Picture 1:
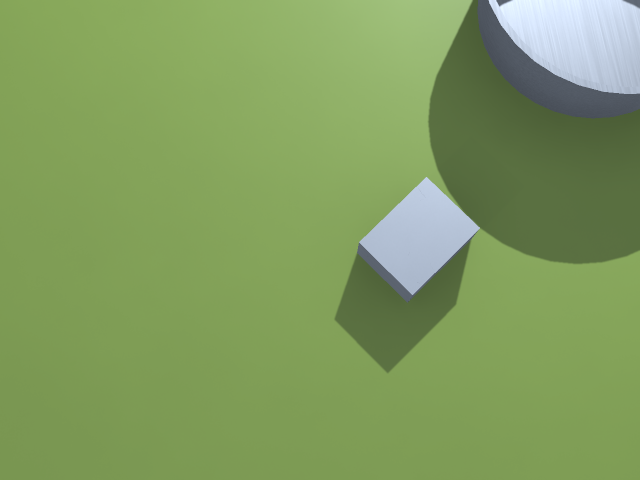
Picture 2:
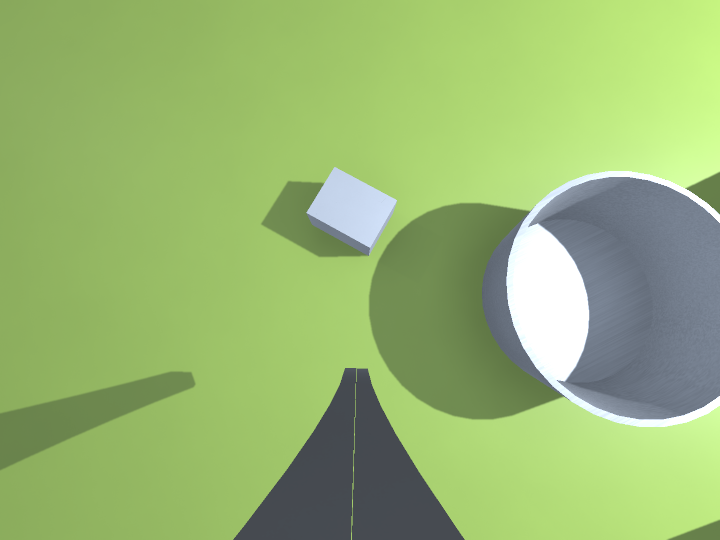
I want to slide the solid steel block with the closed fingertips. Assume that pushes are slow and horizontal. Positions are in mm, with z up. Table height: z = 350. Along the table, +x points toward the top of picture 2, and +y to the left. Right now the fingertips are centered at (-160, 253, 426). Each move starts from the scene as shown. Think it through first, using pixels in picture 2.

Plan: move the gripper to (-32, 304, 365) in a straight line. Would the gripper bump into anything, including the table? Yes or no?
Path of the gripper's tip: (356, 376) to (282, 169)
Height above the table: 76 mm to 15 mm
Nothing is in the way.
Answer: No

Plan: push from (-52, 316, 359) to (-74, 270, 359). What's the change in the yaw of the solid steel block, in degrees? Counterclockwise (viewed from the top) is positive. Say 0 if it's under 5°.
Center of mass: (352, 213)
Path: (267, 199) to (332, 230)
Looking along the push, its line passes 16 mm right of the center of mass.
Pushing on the right turns it counterclockwise.
Answer: 30

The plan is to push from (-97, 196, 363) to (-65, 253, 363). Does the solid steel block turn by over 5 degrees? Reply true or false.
Center of mass: (352, 213)
Path: (442, 262) to (357, 216)
Looking along the push, its line passes 1 mm left of the center of mass.
That leaves almost no lever to turn it.
Answer: false

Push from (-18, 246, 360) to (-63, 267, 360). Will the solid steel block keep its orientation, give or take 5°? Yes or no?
Center of mass: (352, 213)
Path: (366, 154) to (336, 214)
Looking along the push, its line passes 10 mm right of the center of mass.
Pushing on the right turns it counterclockwise.
Answer: No

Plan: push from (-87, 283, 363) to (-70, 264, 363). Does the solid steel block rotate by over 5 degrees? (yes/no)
Center of mass: (352, 213)
Path: (311, 248) to (340, 223)
Looking along the push, its line passes 1 mm right of the center of mass.
That leaves almost no lever to turn it.
Answer: no

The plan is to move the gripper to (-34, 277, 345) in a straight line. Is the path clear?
Path of the gripper's tip: (356, 376) to (324, 184)
Height above the table: 76 mm to -5 mm
After 96 mm, a finger hits the solid steel block at (339, 230).
Answer: No.
